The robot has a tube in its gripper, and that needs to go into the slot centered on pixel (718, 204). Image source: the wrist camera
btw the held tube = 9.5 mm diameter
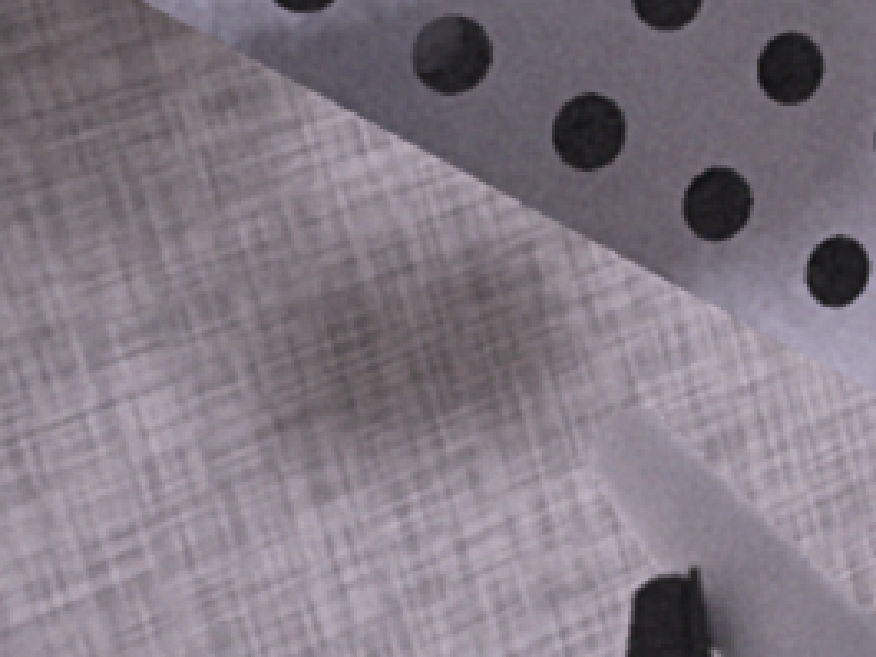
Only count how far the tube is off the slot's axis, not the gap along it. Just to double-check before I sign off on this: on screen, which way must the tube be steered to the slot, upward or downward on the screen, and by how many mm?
Upward, 14 mm

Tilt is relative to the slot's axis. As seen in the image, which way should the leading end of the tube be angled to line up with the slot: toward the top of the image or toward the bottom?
top

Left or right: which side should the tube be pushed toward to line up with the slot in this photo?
right
